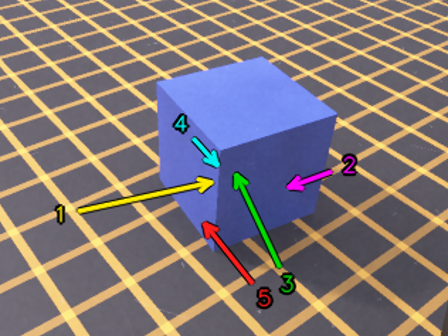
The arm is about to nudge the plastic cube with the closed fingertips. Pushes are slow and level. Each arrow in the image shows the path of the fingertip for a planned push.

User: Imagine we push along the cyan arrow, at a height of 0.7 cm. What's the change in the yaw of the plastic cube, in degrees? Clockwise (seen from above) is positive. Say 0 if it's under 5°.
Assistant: 0
